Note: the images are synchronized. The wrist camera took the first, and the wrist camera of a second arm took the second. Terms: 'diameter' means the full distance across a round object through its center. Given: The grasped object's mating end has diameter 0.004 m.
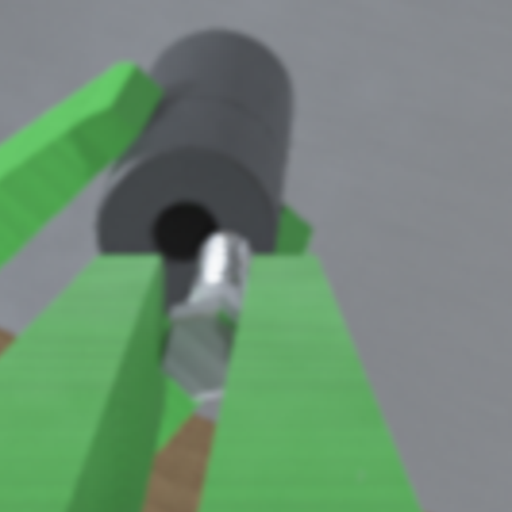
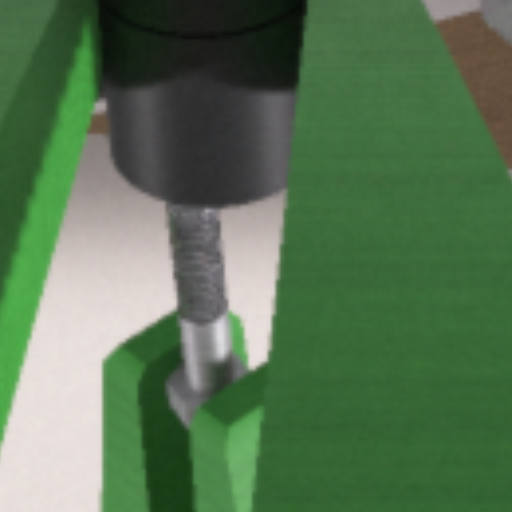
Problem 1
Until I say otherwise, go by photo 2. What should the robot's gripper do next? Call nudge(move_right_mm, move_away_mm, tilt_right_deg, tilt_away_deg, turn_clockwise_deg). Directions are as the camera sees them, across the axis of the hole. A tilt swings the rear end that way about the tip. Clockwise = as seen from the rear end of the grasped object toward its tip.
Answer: nudge(2.0, -3.4, -2, -2, 0)
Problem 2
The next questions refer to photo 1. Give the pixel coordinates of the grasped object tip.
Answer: x=227, y=257
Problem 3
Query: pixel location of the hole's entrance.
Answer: x=185, y=233
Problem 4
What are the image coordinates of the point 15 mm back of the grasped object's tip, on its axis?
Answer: x=213, y=322
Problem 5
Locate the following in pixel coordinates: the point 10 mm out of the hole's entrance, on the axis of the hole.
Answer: x=174, y=277
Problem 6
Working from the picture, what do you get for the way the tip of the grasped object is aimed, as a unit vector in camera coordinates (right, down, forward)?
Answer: [0.03, -0.34, 0.94]
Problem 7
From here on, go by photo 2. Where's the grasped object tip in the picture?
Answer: x=191, y=197
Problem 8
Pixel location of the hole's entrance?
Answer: x=215, y=147
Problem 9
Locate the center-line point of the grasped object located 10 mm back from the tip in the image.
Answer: x=201, y=298
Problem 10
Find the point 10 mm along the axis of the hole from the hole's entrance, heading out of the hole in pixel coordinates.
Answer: x=221, y=256
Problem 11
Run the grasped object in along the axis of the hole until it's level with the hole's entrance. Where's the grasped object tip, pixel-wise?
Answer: x=186, y=121
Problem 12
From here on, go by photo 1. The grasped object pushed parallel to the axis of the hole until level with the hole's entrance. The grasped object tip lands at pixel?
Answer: x=233, y=226
